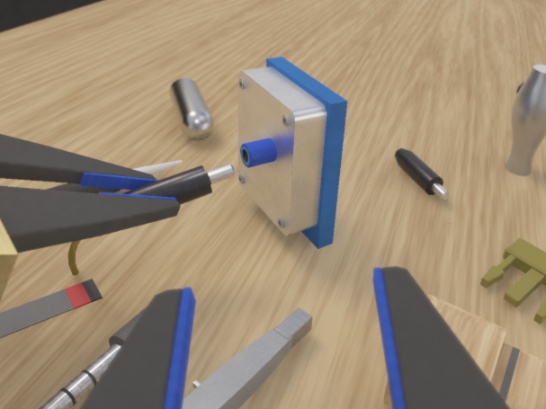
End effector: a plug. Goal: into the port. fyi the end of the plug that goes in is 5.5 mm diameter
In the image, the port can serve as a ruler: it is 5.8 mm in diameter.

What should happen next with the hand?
Swing the plug's rear end 6° toward the top of the picture and 11° nearer to the camera, pivoting on its tip. Move the plug 4.3 mm toward the top of the picture and 1.9 mm further from the camera. Then guide it straight in.
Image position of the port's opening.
(245, 155)
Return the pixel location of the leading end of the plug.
(233, 169)
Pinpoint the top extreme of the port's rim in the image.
(243, 149)
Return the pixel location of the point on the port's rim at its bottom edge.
(246, 162)
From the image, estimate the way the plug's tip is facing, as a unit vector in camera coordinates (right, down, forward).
[0.85, -0.32, 0.42]
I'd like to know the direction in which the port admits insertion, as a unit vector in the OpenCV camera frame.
[0.79, -0.19, 0.59]
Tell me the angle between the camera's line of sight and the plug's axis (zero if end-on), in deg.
81°
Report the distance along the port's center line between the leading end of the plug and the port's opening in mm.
7.1 mm
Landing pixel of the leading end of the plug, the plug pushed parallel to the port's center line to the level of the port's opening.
(249, 165)
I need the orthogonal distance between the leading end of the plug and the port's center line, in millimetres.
4.7 mm
